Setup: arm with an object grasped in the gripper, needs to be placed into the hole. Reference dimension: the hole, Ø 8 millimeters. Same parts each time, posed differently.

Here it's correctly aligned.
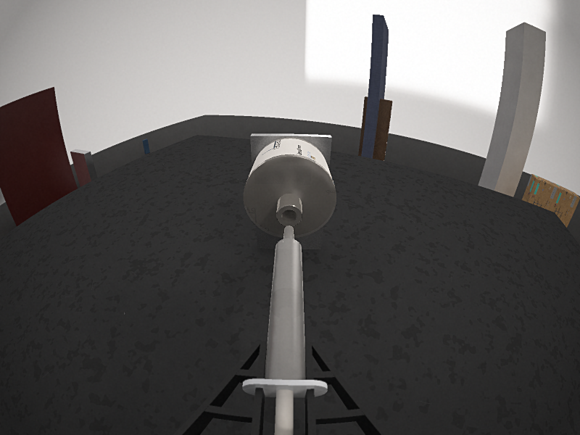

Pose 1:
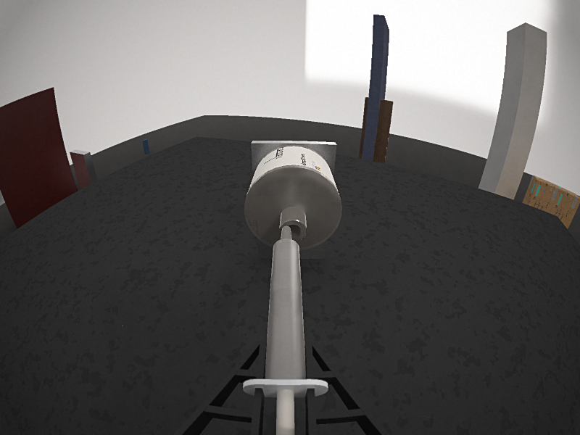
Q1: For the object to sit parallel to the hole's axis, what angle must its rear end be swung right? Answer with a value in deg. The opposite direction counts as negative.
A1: -1

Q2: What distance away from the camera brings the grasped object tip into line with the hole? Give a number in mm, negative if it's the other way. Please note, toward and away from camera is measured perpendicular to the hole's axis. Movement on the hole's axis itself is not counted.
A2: 2

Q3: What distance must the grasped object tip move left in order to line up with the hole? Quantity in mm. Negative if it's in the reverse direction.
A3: -3

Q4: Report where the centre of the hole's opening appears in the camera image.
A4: (293, 231)

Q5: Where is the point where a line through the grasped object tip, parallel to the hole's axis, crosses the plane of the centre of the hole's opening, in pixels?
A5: (286, 227)

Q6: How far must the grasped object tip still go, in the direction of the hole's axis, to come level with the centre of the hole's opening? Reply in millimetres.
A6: 2 mm

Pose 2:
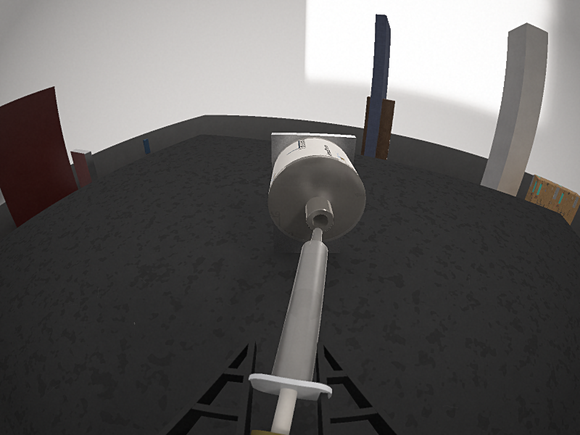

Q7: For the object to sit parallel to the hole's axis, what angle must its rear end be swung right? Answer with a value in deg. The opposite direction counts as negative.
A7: 9

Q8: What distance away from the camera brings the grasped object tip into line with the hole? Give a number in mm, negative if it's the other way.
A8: -3

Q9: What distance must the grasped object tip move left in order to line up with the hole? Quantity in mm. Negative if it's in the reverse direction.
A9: -2

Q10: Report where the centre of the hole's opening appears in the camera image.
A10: (320, 221)

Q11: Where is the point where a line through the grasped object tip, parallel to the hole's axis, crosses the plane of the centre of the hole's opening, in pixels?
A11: (317, 226)

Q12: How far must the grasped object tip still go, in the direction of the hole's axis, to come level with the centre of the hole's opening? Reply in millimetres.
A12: 4 mm
